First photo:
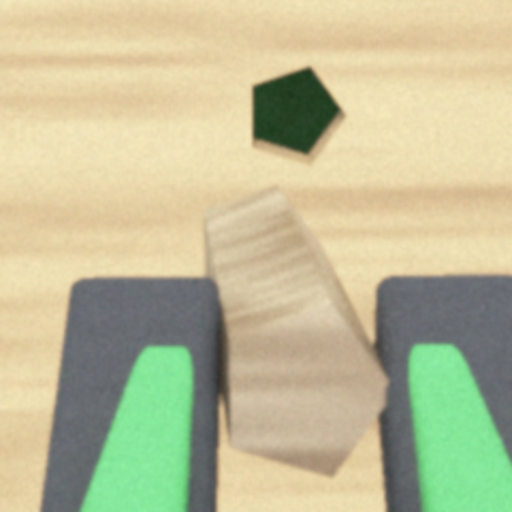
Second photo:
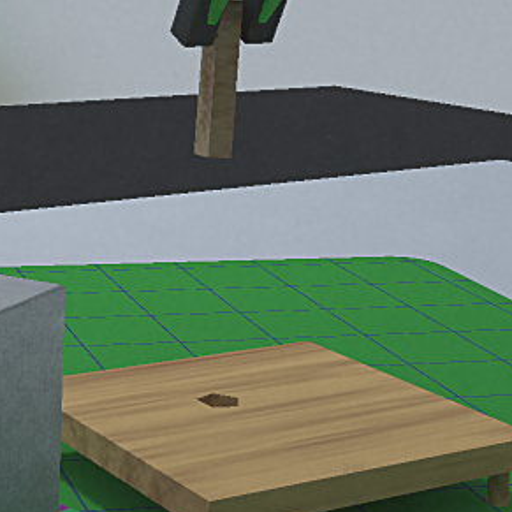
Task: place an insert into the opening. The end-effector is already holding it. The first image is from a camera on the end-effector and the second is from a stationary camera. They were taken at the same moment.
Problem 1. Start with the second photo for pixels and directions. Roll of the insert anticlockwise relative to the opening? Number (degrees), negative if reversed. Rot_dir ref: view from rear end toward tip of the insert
0

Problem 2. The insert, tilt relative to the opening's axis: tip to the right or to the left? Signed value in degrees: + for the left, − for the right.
+2

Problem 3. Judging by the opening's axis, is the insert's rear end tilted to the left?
no

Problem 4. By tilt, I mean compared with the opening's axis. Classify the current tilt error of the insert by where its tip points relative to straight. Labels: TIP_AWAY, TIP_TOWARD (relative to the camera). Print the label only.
TIP_TOWARD

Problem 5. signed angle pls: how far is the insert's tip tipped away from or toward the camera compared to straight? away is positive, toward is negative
-2°

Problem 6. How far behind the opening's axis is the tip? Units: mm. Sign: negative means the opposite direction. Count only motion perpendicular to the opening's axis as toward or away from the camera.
-4.2

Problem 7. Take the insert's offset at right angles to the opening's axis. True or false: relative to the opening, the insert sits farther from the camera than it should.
False
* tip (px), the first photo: (257, 247)
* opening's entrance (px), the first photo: (294, 116)
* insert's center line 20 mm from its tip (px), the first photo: (278, 312)
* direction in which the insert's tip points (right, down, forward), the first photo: [-0.08, -0.03, 1.00]
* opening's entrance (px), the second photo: (219, 400)
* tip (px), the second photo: (214, 155)
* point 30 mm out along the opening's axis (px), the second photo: (223, 280)
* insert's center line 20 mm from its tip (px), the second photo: (220, 72)
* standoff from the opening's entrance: 61.5 mm
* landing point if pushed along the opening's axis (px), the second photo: (205, 405)
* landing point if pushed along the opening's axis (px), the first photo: (247, 129)
